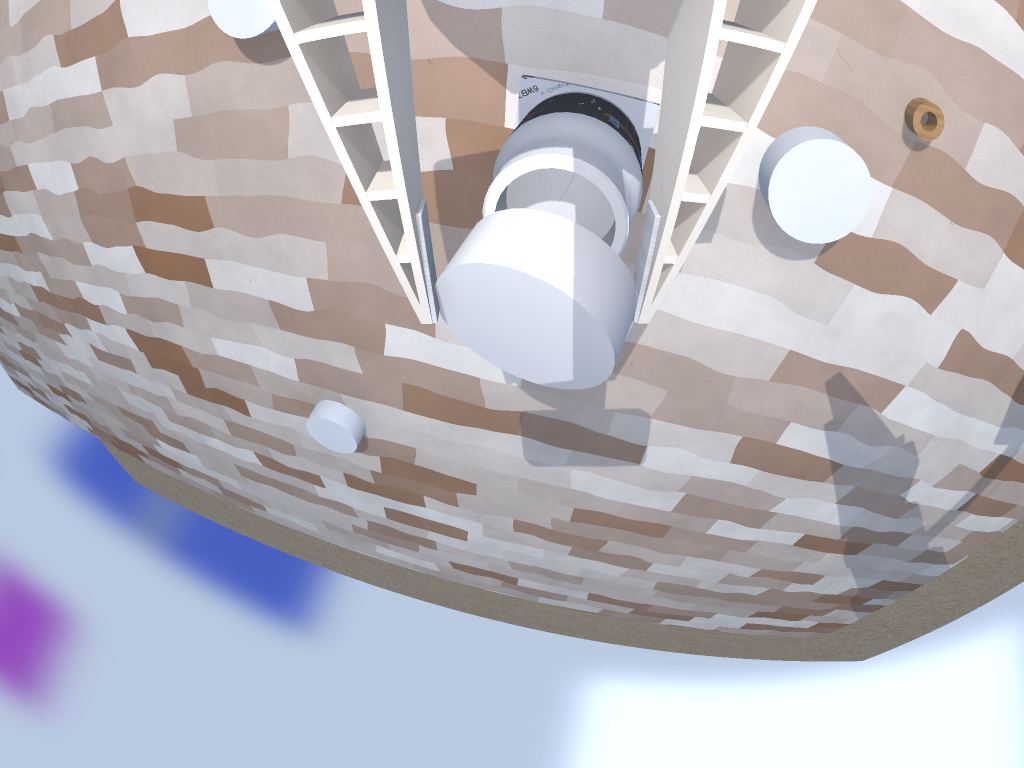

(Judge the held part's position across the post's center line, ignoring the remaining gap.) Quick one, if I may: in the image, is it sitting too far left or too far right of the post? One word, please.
right
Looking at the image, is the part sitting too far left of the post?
No
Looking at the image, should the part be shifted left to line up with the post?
Yes
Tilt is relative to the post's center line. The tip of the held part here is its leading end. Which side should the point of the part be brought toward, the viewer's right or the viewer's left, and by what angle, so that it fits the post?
The viewer's left, 9°
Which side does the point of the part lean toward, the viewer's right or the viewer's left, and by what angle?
The viewer's right, 9°
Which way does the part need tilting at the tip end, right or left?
Left
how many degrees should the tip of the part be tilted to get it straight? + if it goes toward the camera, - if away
-18°
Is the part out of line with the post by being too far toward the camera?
No
